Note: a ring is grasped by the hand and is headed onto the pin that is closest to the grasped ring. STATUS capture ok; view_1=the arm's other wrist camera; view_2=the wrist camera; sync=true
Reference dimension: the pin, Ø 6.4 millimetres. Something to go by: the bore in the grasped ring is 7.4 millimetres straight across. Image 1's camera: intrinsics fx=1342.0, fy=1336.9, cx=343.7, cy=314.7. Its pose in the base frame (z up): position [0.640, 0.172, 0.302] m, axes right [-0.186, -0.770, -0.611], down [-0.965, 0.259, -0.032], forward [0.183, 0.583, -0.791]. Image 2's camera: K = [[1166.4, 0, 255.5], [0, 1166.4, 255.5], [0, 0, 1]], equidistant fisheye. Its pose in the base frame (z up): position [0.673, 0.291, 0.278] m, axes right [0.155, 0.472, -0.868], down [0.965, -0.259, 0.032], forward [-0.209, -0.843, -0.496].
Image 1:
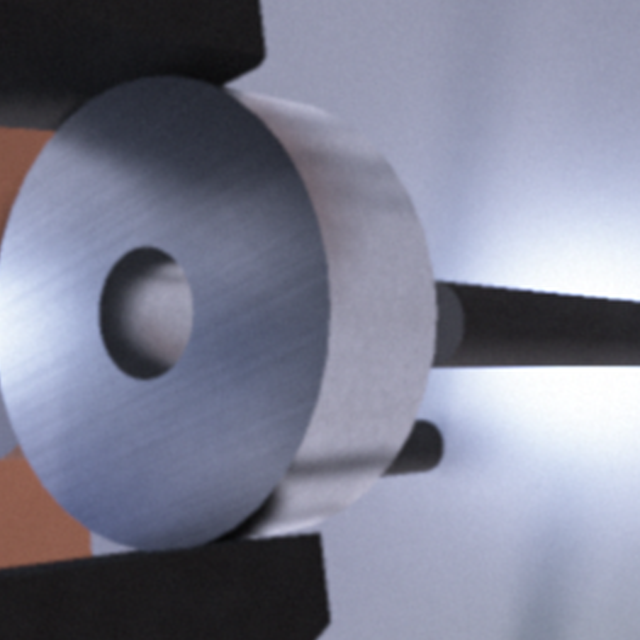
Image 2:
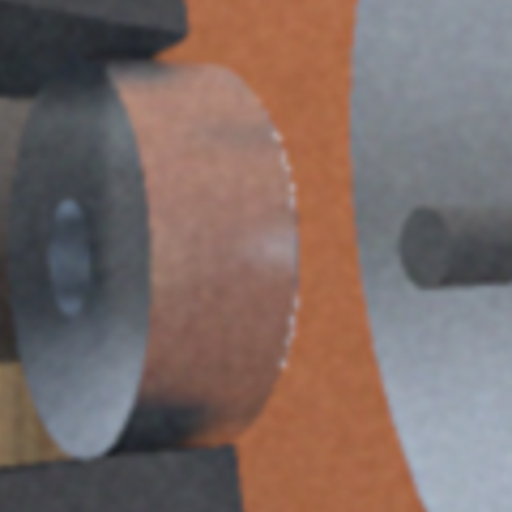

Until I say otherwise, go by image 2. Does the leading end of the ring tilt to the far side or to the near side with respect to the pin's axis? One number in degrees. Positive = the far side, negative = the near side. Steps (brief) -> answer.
If it were straight, the ring would be seen about 63° from end-on
It's seen about 63° from end-on
Its back end leans 63 - 63 = 0°
Answer: 0

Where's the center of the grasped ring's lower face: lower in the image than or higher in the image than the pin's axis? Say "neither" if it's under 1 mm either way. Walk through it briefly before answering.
Leading end at (200, 255), pin at (424, 247)
Gap along the axis ≈ 18.7 mm
Pushed straight on, it lands at (419, 247)
Its miss has a component of 0.9 px toward the top of the picture
Scale that way ≈ 13.12 px/mm
Offset = 0.9 / 13.12 = 0.1 mm
Answer: neither
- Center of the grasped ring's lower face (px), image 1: (259, 316)
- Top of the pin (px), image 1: (426, 323)
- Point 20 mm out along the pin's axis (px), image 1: (237, 314)
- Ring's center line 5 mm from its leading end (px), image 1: (202, 314)
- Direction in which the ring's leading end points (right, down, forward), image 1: [0.61, 0.02, 0.79]
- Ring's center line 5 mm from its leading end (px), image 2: (133, 256)
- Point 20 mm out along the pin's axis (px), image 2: (188, 256)
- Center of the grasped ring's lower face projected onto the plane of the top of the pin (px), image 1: (433, 324)
